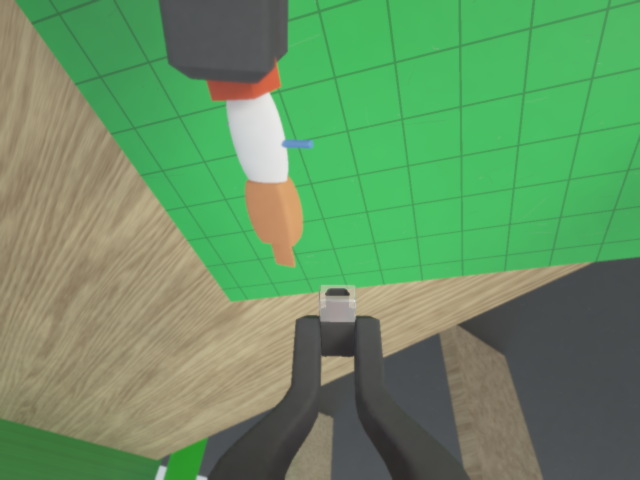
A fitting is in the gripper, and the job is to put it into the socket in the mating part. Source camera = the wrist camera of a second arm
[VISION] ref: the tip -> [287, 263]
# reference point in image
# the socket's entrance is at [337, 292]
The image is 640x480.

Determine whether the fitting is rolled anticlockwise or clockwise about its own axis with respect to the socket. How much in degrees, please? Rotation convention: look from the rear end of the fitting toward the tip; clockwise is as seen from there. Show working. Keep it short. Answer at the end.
Across its tip, its midline runs from [277, 261] to [296, 265]
Matched to the socket, that would run from [276, 264] to [297, 262]
So it's rolled about 23° clockwise
=> clockwise, 23°
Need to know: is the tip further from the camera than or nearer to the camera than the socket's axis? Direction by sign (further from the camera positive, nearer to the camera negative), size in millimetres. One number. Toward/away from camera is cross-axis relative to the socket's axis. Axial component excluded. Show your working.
Tip at [287, 263], socket at [337, 292]
Gap along the axis ≈ 7.4 mm
Pushed straight in, it lands at [289, 286]
Its miss has a component of 9.3 px further from the camera
Scale that way ≈ 3.16 px/mm
Offset = 9.3 / 3.16 = 2.9 mm
=> 2.9
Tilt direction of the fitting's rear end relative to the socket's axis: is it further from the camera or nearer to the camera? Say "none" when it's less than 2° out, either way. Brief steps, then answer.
If it were straight, the fitting would be seen about 47° from end-on
It's seen about 55° from end-on
Its rear end leans 55 - 47 = 8° further from the camera, so its tip points nearer to the camera
=> further
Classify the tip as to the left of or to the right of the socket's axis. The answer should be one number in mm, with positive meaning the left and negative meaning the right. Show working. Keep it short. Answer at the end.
Tip at [287, 263], socket at [337, 292]
Gap along the axis ≈ 7.4 mm
Pushed straight in, it lands at [289, 286]
Its miss has a component of 46.9 px to the left
Scale that way ≈ 4.25 px/mm
Offset = 46.9 / 4.25 = 11.0 mm
=> 11.0
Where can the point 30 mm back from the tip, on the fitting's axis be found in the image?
[256, 132]
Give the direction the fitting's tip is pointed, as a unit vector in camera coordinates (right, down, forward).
[0.14, 0.83, 0.54]
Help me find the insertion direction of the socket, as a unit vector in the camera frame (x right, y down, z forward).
[0.04, 0.77, 0.64]
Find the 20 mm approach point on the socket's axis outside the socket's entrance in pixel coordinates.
[336, 223]
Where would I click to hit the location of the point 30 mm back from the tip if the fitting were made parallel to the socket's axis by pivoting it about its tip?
[271, 137]
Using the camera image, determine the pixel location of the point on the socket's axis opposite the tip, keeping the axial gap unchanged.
[337, 269]
